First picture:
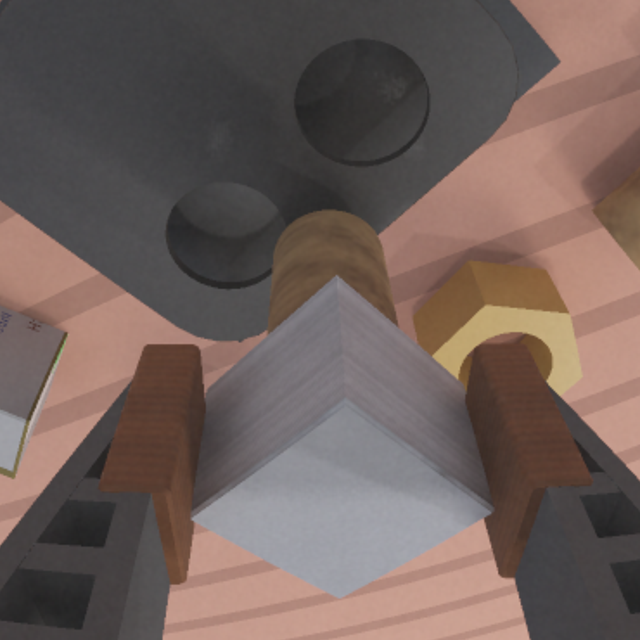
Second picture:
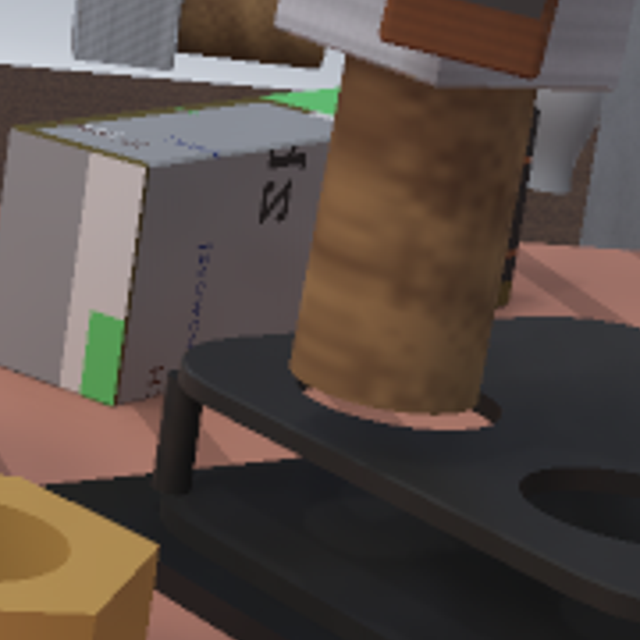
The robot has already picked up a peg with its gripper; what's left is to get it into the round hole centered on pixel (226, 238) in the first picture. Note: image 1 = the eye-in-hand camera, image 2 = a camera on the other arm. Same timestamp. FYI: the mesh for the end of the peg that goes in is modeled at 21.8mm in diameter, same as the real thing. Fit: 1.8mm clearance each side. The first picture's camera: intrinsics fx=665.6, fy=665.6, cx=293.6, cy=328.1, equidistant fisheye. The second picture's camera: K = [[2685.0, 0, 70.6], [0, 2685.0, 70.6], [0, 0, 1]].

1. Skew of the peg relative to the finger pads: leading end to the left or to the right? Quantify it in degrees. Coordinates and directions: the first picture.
right, 0.9°

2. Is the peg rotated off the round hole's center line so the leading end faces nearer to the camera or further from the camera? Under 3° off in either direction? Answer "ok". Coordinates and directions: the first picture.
ok

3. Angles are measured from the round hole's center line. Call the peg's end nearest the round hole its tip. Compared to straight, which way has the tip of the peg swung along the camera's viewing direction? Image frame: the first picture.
Away from the camera

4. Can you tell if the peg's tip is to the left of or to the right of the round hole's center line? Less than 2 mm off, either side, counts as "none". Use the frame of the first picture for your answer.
right

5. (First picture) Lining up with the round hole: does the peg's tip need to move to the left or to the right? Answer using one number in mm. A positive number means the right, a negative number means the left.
-21.0
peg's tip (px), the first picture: (328, 260)
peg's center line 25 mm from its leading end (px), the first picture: (333, 334)
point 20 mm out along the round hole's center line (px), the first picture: (215, 291)
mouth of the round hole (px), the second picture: (398, 395)
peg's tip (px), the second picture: (383, 382)
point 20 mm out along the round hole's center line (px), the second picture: (423, 238)
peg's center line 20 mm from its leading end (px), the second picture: (414, 215)
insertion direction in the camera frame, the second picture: [-0.13, 0.98, 0.18]
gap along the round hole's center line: 7.2 mm
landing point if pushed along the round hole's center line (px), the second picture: (374, 442)
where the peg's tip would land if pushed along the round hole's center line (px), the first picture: (327, 242)

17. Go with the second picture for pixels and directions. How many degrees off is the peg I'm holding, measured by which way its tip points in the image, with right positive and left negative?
-1.7°

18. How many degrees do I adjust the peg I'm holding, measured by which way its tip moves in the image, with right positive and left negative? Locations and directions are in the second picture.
1.7°
